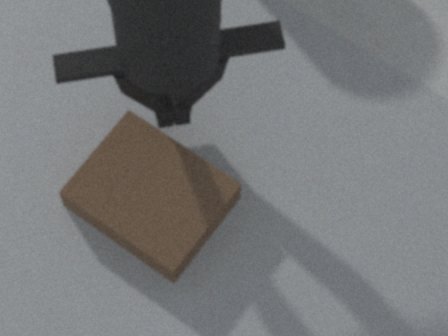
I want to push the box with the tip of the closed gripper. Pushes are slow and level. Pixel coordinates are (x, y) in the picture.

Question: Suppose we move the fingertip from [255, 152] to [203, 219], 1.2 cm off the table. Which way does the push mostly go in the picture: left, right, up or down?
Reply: down

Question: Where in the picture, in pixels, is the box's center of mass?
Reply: [150, 195]

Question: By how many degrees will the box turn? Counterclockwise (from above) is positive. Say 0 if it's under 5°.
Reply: -33
